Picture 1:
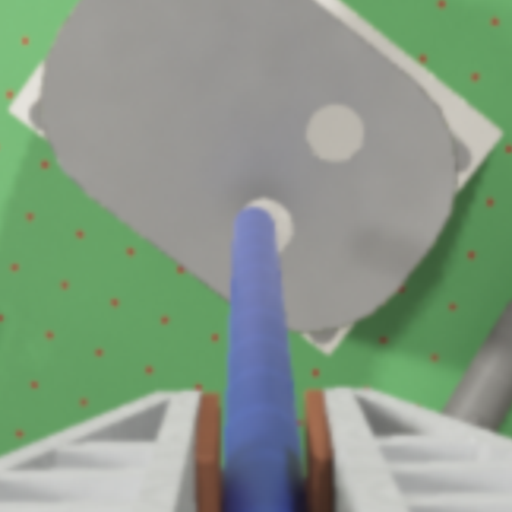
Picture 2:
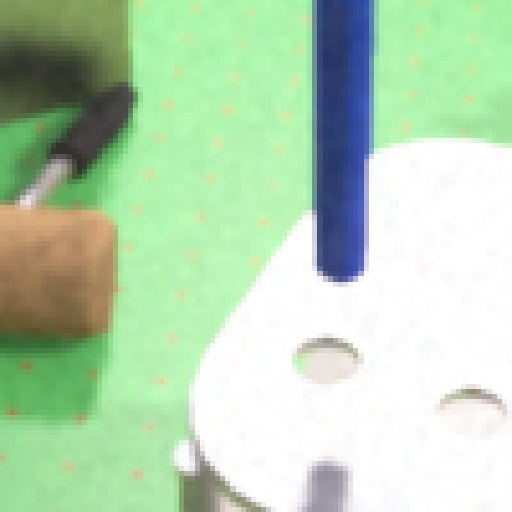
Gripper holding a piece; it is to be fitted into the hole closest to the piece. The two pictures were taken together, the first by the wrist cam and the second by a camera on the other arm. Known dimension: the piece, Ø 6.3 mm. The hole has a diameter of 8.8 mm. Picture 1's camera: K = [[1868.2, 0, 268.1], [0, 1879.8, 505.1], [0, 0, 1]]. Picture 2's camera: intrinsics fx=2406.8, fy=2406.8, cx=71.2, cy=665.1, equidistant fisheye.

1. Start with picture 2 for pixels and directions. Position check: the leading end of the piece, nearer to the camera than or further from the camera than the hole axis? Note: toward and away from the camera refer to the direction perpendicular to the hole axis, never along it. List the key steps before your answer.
Leading end at x=341, y=266, hole at x=326, y=361
Gap along the axis ≈ 13.7 mm
Pushed straight in, it lands at x=340, y=352
Its miss has a component of 9.0 px further from the camera
Scale that way ≈ 6.31 px/mm
Offset = 9.0 / 6.31 = 1.4 mm
=> further
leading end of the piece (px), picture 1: x=254, y=227
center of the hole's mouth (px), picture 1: x=264, y=227
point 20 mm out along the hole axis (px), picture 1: x=260, y=246
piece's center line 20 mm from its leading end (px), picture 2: x=343, y=133
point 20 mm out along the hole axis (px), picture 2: x=326, y=233
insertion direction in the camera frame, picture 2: [0.08, 0.59, 0.80]
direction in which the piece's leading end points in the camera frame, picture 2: [0.07, 0.57, 0.82]
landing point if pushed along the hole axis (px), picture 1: x=257, y=215
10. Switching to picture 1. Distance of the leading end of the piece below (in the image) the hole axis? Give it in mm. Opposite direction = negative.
-1.9
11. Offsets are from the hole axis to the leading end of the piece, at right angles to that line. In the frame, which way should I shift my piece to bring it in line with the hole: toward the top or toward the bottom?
bottom
